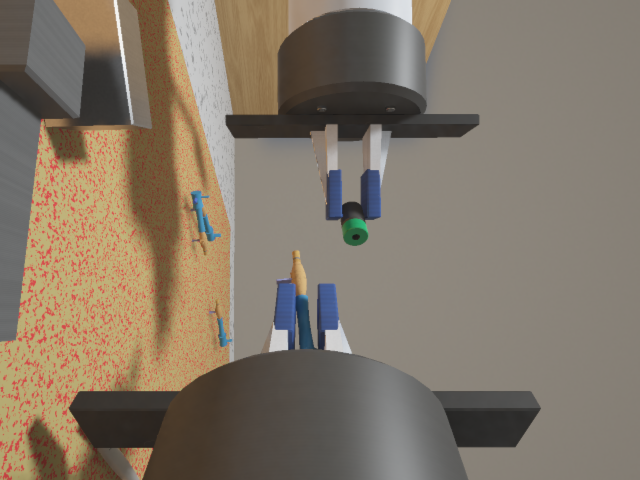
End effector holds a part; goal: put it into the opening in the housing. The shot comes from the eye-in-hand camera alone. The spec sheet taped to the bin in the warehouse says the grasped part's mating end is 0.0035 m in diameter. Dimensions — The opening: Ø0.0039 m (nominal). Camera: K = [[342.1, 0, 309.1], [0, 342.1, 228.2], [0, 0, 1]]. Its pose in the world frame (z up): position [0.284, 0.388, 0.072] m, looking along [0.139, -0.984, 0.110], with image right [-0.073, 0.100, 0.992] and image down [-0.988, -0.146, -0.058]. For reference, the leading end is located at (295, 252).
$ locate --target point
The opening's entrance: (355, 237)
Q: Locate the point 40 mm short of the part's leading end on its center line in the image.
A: (305, 333)
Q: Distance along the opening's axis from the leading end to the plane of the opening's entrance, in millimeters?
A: 12.3 mm
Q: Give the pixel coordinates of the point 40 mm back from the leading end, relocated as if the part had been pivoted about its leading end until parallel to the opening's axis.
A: (295, 324)
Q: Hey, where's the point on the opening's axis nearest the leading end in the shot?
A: (359, 254)
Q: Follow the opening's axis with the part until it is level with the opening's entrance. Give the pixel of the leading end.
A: (295, 235)
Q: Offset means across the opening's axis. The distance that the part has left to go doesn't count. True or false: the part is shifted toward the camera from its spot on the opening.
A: True
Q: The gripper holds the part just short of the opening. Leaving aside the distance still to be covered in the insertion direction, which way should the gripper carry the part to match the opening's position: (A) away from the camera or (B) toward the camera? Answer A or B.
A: A
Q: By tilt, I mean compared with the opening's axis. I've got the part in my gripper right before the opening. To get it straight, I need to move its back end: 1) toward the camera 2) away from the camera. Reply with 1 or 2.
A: 1
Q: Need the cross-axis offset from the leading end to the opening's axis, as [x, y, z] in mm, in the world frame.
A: [-3.0, 1.1, 30.3]
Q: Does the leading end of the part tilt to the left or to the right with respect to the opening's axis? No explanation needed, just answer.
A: left
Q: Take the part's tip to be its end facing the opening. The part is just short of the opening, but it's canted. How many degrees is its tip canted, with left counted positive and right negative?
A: +4.4°
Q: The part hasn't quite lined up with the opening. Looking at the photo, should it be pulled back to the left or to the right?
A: It should be pulled back to the right.
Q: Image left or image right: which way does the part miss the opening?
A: Image left
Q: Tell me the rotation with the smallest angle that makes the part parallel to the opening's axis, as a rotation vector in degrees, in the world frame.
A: [-3, -5, -10]
